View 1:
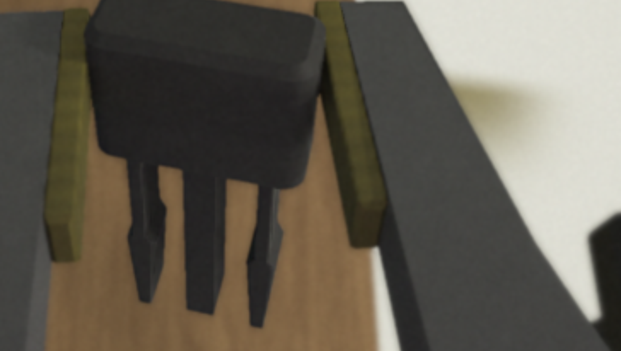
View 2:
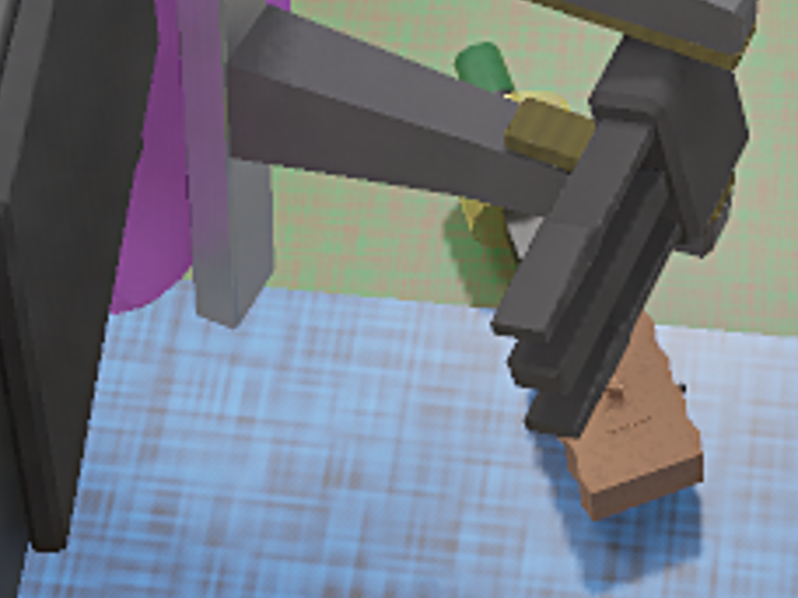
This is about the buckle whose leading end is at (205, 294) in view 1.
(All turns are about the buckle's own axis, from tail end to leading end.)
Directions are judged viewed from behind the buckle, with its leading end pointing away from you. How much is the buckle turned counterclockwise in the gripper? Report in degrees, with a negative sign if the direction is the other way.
-16.9
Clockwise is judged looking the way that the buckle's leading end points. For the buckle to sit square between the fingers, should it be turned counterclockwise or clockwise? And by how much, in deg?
counterclockwise, 16.9°
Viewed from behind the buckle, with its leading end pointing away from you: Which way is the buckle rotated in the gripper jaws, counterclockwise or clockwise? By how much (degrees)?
clockwise, 16.9°
